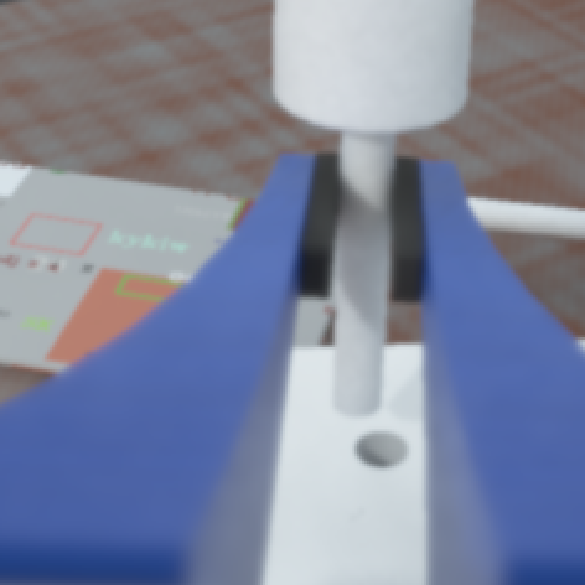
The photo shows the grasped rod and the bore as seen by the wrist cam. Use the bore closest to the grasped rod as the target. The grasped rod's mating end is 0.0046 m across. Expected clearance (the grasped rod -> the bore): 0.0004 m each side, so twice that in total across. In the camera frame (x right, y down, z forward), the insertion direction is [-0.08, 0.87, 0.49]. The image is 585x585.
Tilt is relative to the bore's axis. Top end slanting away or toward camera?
away
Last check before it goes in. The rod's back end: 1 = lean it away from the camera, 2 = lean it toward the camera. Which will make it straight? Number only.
2
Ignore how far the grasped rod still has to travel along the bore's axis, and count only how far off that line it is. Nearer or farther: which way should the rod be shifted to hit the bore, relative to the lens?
Farther
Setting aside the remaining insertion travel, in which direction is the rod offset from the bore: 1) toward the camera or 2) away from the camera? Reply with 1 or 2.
1
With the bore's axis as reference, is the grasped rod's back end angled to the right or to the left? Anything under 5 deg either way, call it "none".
none
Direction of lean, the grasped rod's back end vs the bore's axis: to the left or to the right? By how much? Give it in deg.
0 deg
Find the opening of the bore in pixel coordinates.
[381, 449]
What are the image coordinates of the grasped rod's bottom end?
[356, 403]
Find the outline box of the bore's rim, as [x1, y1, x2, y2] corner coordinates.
[354, 430, 409, 468]
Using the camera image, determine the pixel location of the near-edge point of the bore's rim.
[380, 468]
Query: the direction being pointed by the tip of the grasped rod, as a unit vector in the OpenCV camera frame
[-0.07, 0.91, 0.41]
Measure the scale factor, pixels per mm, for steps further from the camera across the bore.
7.0
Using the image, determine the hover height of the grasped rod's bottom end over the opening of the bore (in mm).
8.0 mm
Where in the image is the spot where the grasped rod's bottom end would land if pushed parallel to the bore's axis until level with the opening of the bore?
[353, 468]
